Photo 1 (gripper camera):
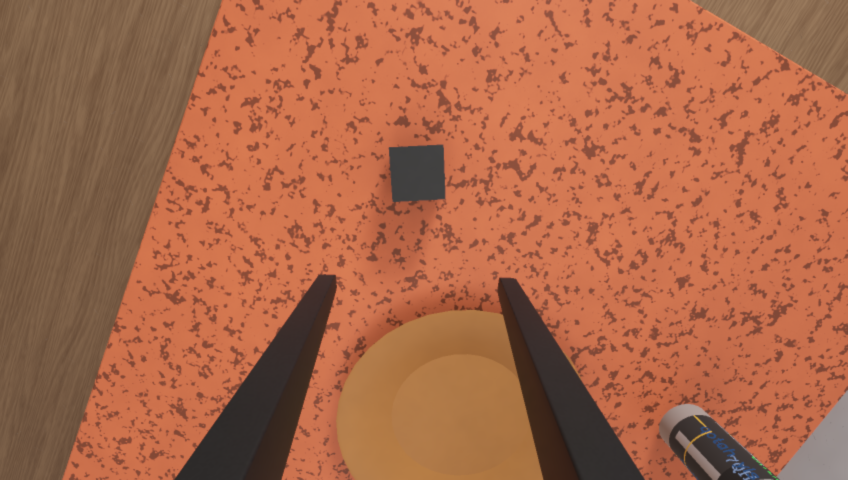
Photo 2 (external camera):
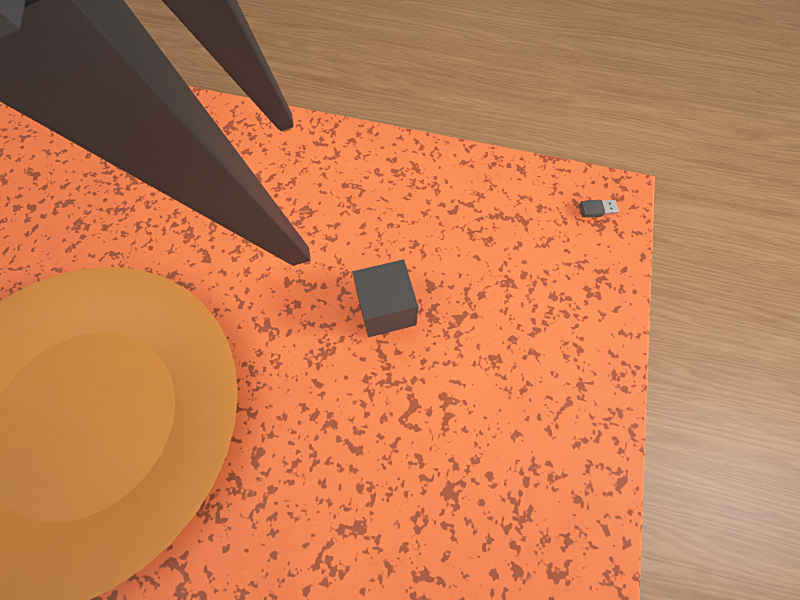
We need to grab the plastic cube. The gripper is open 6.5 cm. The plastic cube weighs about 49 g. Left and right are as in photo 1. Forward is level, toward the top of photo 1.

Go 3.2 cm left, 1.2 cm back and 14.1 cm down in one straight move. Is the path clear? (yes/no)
yes
